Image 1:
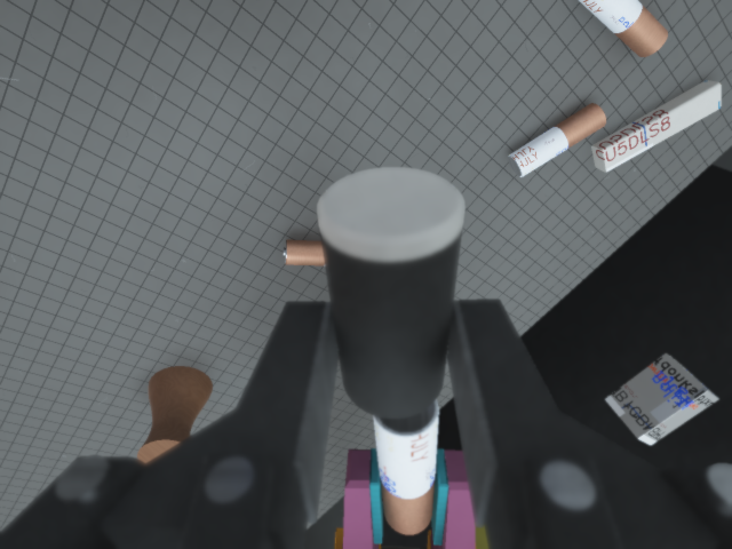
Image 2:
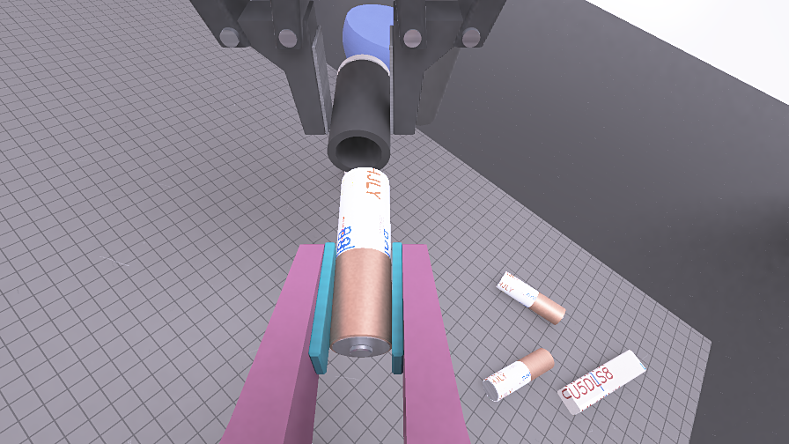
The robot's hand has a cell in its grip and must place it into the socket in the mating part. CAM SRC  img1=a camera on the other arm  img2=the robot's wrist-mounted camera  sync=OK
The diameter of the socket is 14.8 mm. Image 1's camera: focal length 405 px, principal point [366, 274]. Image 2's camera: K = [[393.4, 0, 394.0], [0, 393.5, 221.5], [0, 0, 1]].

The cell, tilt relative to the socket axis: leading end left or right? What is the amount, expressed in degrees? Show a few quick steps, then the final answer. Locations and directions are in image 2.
Leading end at [365, 183]
50 mm back along its center line: [361, 348]
If it were straight, that would be at [356, 351]
The difference has a component of 4.3 px right
At about 4.43 px/mm, that's 4.3 / 4.43 = 1.0 mm
Its tail end leans asin(1.0 / 50) = 1° that way, so its leading end points left
Answer: left, 1°

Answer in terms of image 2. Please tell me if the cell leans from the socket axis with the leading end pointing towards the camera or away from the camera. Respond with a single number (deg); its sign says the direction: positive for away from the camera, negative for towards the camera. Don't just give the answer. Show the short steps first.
Leading end at [365, 183]
50 mm back along its center line: [361, 348]
If it were straight, that would be at [356, 351]
The difference has a component of 3.3 px towards the camera
At about 1.32 px/mm, that's 3.3 / 1.32 = 2.5 mm
Its tail end leans asin(2.5 / 50) = 3° that way, so its leading end points away from the camera
Answer: 3
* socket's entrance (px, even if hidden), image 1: [392, 372]
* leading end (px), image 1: [405, 405]
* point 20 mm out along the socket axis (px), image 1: [393, 425]
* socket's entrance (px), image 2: [358, 153]
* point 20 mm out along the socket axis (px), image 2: [355, 204]
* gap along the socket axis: 12.1 mm
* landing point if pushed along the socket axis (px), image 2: [367, 154]
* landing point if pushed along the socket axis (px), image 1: [405, 372]
